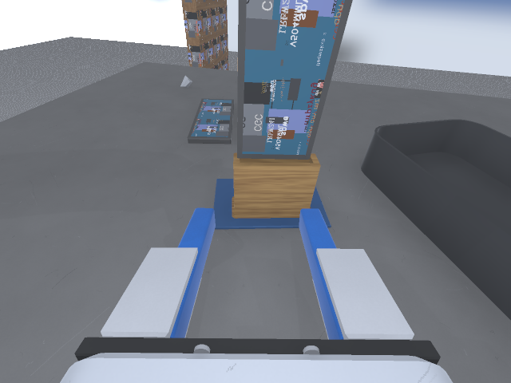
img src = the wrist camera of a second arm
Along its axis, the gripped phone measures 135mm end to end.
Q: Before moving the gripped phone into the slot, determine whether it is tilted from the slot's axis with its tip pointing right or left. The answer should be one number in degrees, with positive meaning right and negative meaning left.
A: -2
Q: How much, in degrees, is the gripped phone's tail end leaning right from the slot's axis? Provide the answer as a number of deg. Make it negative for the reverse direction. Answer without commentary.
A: 2
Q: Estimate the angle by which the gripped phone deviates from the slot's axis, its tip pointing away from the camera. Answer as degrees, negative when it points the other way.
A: 4
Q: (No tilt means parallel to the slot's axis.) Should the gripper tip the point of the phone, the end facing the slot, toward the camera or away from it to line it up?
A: Toward the camera
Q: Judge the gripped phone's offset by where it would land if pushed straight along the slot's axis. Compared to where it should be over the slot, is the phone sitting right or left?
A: left
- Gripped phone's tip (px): (273, 156)
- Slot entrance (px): (276, 159)
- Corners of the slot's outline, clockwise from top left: (239, 156), (310, 156), (313, 162), (239, 162)
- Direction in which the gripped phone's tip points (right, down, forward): [-0.06, 0.71, 0.70]
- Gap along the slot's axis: 2 mm
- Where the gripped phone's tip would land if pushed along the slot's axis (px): (272, 159)
